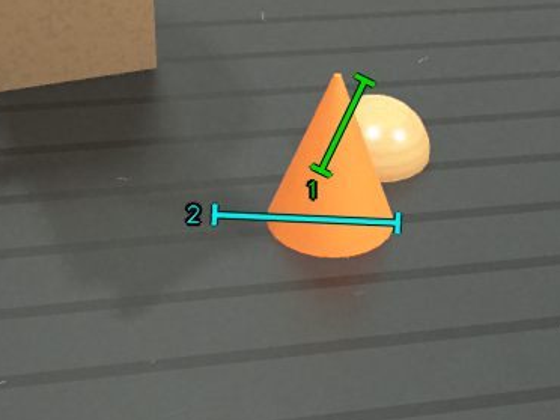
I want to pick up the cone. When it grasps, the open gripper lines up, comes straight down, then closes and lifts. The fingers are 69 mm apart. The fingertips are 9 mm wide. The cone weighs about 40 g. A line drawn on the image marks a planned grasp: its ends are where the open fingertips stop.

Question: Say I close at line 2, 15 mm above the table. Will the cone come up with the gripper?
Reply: No
